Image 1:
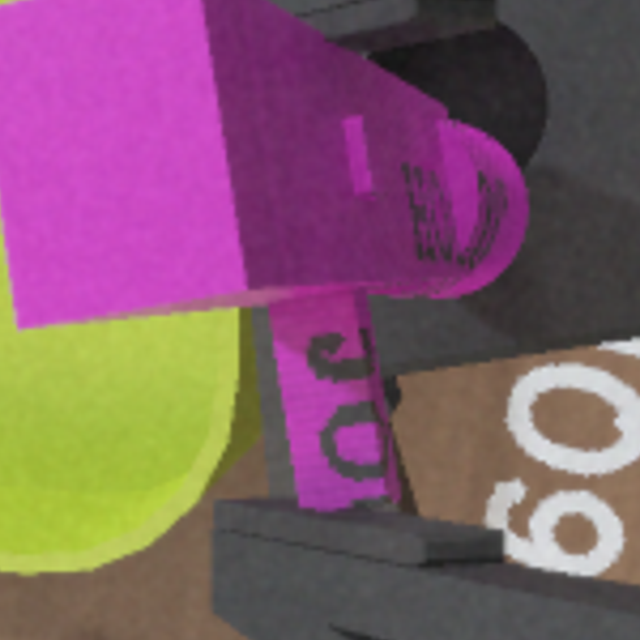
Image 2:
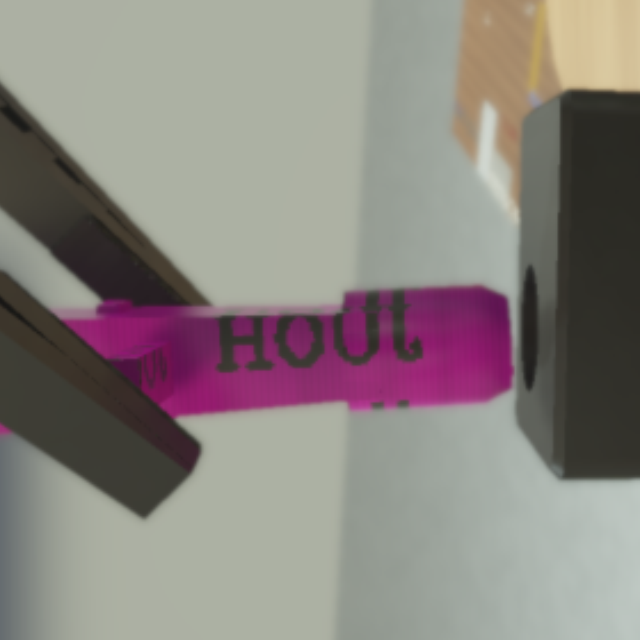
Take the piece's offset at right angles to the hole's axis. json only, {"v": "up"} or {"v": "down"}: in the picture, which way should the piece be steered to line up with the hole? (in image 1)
{"v": "up"}
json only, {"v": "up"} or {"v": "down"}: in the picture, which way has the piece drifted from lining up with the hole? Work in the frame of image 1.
{"v": "down"}
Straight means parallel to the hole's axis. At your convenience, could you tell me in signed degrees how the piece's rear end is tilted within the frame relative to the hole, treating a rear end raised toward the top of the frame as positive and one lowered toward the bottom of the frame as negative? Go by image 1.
+2°
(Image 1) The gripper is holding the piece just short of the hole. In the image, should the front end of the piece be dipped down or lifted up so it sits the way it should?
up
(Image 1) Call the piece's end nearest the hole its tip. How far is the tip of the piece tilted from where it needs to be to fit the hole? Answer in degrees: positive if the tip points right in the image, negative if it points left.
+4°
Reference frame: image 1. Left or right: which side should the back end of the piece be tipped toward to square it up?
Right
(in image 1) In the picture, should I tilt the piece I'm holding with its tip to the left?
Yes
